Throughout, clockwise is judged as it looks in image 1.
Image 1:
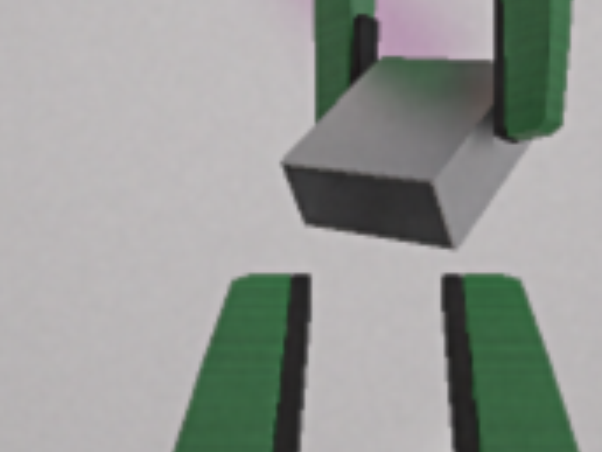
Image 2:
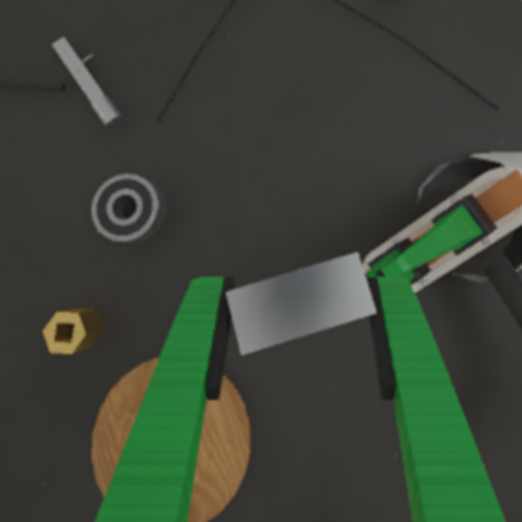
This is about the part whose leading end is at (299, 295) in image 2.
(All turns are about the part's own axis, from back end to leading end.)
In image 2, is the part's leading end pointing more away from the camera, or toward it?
Away
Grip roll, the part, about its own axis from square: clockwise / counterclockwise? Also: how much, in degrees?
Clockwise, 16 degrees
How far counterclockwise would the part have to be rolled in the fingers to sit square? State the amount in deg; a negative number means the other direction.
16
